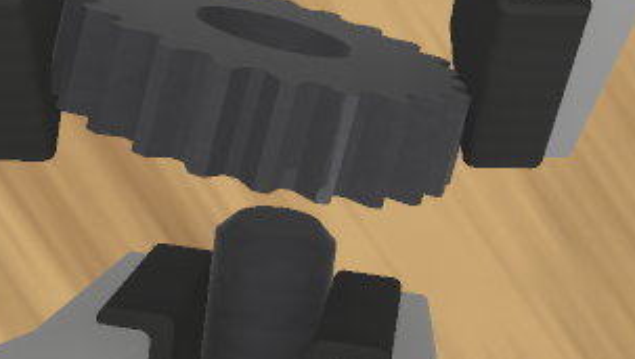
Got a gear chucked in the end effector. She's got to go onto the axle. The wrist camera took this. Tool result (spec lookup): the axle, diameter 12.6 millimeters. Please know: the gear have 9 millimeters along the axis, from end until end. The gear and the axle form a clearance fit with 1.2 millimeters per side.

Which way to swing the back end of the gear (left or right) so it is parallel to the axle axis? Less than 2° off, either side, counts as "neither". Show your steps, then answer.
Leading end at [249, 124]
10 mm back along its center line: [276, 20]
If it were straight, that would be at [261, 17]
The difference has a component of 15.4 px right
At about 11.06 px/mm, that's 15.4 / 11.06 = 1.4 mm
Its back end leans asin(1.4 / 10) = 8° that way, so its leading end points left
Answer: Left

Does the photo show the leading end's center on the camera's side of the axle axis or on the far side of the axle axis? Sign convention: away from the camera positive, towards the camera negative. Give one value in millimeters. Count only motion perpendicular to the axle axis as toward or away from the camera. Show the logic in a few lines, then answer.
Leading end at [249, 124], axle at [278, 220]
Gap along the axis ≈ 12.9 mm
Pushed straight on, it lands at [233, 259]
Its miss has a component of 43.5 px towards the camera
Scale that way ≈ 3.48 px/mm
Offset = 43.5 / 3.48 = 12.5 mm
Answer: -12.5
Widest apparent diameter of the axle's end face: 88 px
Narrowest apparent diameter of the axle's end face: 29 px
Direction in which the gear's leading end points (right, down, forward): [-0.25, 0.96, 0.15]
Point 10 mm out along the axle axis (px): [289, 126]
